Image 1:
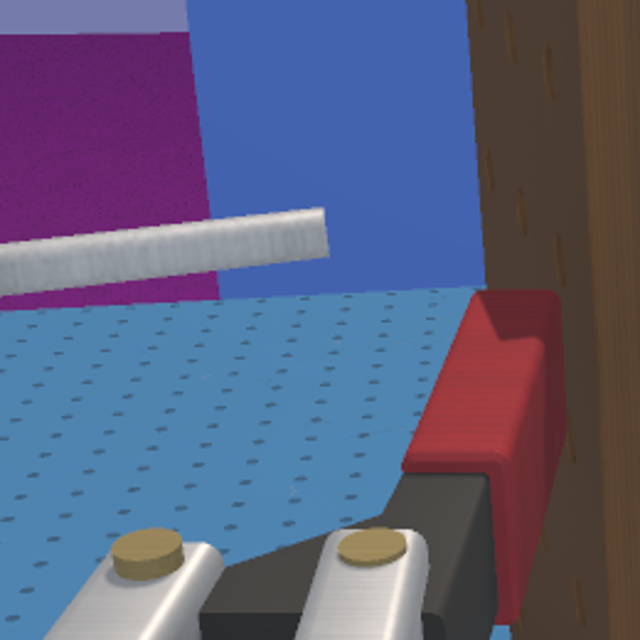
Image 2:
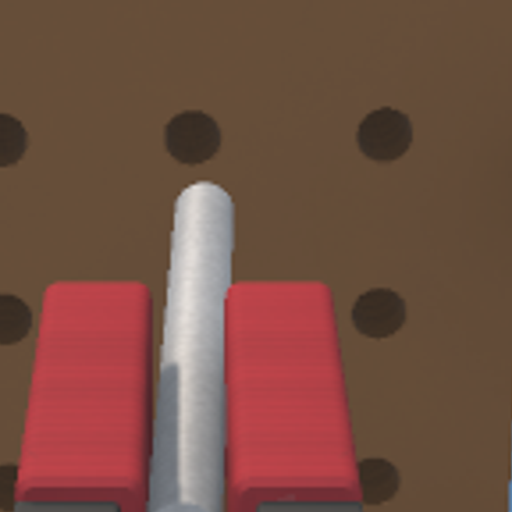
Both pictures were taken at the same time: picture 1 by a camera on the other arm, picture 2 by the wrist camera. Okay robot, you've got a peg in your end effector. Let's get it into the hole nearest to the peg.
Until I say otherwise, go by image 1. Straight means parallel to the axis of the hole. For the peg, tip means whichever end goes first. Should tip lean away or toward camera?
away
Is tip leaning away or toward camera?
toward
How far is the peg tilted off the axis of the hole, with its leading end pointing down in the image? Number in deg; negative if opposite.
-1
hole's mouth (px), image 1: (521, 212)
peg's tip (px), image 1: (326, 232)
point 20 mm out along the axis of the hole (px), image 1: (333, 231)
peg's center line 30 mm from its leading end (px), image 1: (24, 267)
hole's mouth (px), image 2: (192, 138)
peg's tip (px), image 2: (204, 210)
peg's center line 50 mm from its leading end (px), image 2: (187, 471)
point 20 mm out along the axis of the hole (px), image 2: (202, 207)
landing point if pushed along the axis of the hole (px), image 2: (194, 138)
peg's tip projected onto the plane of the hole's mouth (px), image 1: (521, 212)
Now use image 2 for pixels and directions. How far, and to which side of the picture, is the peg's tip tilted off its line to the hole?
4° to the right
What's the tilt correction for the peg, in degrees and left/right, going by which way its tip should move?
4° left
